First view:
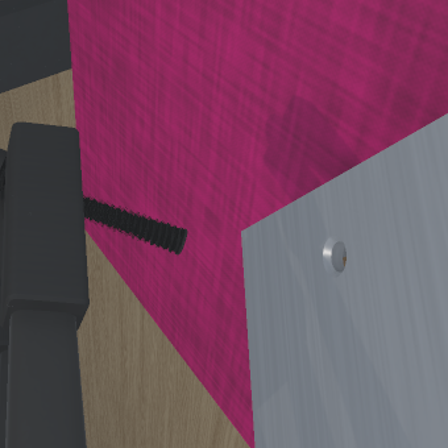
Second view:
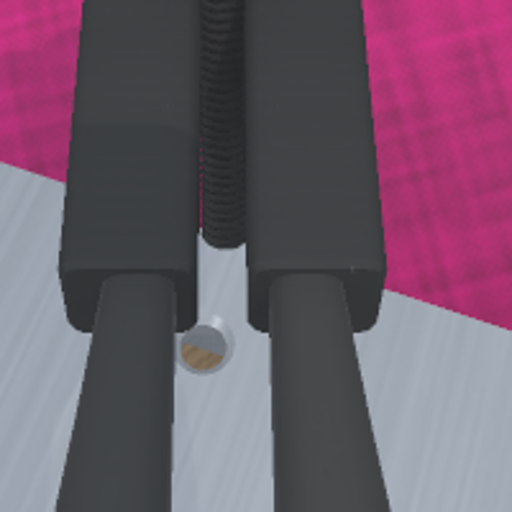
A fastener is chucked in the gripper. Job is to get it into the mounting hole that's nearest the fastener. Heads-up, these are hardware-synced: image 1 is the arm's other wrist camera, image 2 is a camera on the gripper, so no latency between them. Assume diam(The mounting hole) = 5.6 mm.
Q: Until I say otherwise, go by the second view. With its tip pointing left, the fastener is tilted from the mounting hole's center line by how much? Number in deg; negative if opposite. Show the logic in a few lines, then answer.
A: Tip at (225, 234)
20 mm back along its center line: (223, 75)
If it were straight, that would be at (226, 125)
The difference has a component of 1.3 px left
At about 10.78 px/mm, that's 1.3 / 10.78 = 0.1 mm
Its back end leans asin(0.1 / 20) = 0° that way
Answer: 0
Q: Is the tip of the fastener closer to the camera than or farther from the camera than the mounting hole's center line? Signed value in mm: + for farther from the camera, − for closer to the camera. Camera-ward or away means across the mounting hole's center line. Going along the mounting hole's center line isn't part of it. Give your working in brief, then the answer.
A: The second view: tip at (225, 234), mounting hole at (203, 343)
The first view: tip at (183, 242), mounting hole at (334, 256)
Let g be the gap along the axis, d the offset away from the second view's camera, and s the offset to the right in the second view
s ≈ 2.6 mm
In the second view it looks 10.4 mm out along the axis: 0.41 g + 0.91 d - 0.02 s = 10.4
In the first view it looks 24.0 mm out along the axis: 0.86 g + 0.3 d - 0.42 s = 24.0
Solving: g = 29.9 mm, d = -2.0 mm
Answer: -2.0
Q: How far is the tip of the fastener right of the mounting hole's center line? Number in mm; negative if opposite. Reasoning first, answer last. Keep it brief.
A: Tip at (225, 234), mounting hole at (203, 343)
Gap along the axis ≈ 30.1 mm
Pushed straight in, it lands at (225, 360)
Its miss has a component of 21.9 px right
Scale that way ≈ 8.39 px/mm
Offset = 21.9 / 8.39 = 2.6 mm
Answer: 2.6
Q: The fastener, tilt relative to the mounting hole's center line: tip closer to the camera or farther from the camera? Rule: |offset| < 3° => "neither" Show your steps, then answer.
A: If it were straight, the fastener would be seen about 29° from end-on
It's seen about 47° from end-on
Its back end leans 47 - 29 = 18° farther from the camera, so its tip points closer to the camera
Answer: closer
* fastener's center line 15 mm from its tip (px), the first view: (101, 213)
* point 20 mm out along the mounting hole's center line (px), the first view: (230, 246)
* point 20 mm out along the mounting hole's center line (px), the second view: (201, 263)
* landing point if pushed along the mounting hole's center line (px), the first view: (344, 258)
